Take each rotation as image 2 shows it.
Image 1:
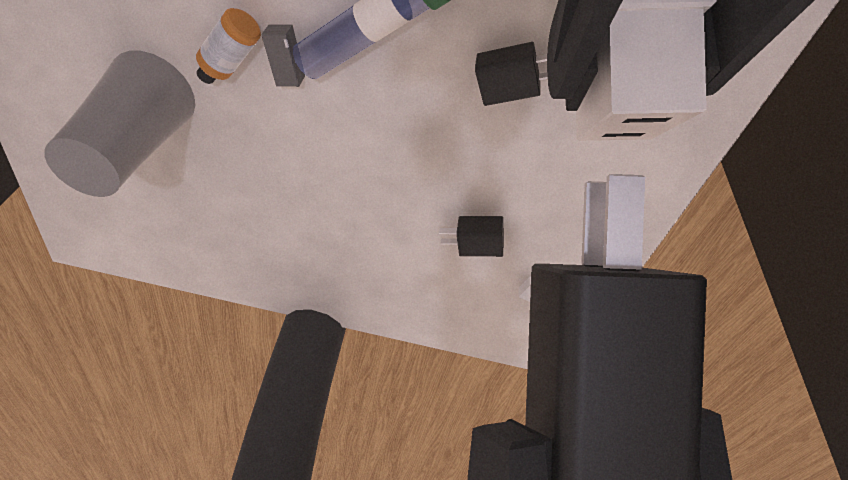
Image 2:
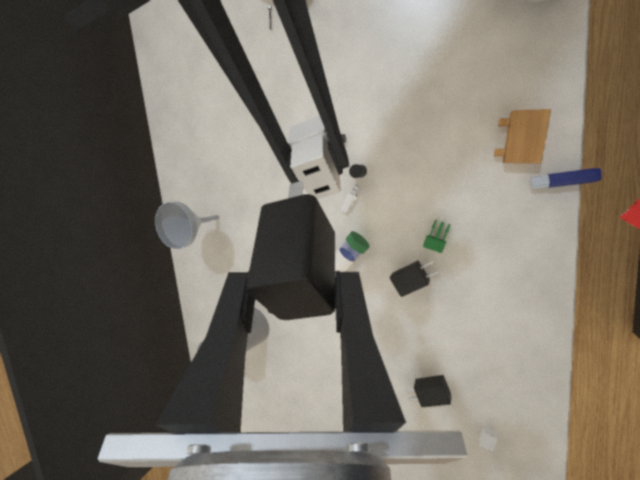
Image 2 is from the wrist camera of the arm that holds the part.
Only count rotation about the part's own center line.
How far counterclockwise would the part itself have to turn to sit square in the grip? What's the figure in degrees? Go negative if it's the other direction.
-21

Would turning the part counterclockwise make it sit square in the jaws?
no
